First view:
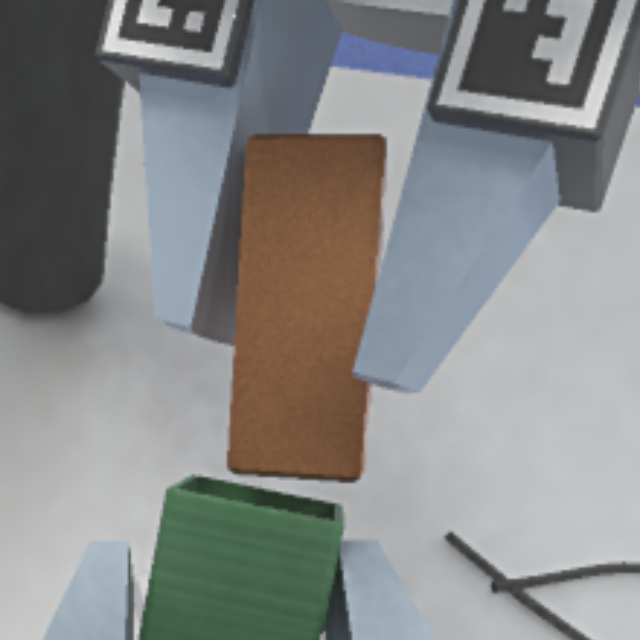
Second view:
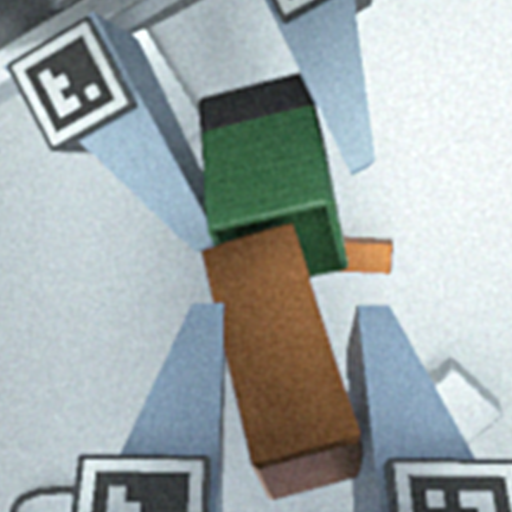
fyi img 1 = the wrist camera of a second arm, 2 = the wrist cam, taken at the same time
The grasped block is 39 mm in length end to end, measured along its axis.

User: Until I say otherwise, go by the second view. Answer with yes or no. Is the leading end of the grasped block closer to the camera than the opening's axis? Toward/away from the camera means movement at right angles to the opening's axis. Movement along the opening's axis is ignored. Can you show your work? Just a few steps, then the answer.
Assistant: The second view: leading end at [253, 260], opening at [281, 250]
The first view: leading end at [298, 475], opening at [260, 496]
Let g be the gap along the axis, d the offset away from the second view's camera, and s the offset to the right in the second view
s ≈ -5.0 mm
In the second view it looks 0.9 mm out along the axis: 0.81 g + 0.58 d + 0.01 s = 0.9
In the first view it looks 3.4 mm out along the axis: 0.99 g + 0.11 d + 0.02 s = 3.4
Solving: g = 4.0 mm, d = -3.9 mm
=> yes
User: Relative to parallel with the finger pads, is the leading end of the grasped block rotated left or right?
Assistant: left
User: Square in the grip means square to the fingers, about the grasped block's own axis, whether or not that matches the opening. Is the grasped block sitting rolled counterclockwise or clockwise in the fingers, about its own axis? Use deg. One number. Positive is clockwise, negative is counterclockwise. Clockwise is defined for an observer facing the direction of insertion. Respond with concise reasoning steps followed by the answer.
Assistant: Across its leading end, its midline runs from [214, 271] to [292, 248]
Square in the fingers, that would run from [213, 267] to [293, 253]
So it's rolled about 11° counterclockwise
=> -11
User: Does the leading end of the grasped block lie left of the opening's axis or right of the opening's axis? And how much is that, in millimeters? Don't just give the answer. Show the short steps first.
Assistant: Leading end at [253, 260], opening at [281, 250]
Gap along the axis ≈ 4.0 mm
Pushed straight in, it lands at [251, 241]
Its miss has a component of 28.4 px left
Scale that way ≈ 5.74 px/mm
Offset = 28.4 / 5.74 = 4.9 mm
=> 4.9 mm left
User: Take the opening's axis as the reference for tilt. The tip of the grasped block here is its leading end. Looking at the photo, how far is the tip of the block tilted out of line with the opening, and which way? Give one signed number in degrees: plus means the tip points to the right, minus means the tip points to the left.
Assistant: -8°
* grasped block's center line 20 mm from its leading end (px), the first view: [310, 309]
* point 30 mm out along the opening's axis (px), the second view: [302, 406]
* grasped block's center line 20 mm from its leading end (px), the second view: [281, 361]
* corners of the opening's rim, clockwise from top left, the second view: [214, 231], [326, 206], [342, 268], [242, 289]
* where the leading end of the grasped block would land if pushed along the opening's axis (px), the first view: [292, 507]
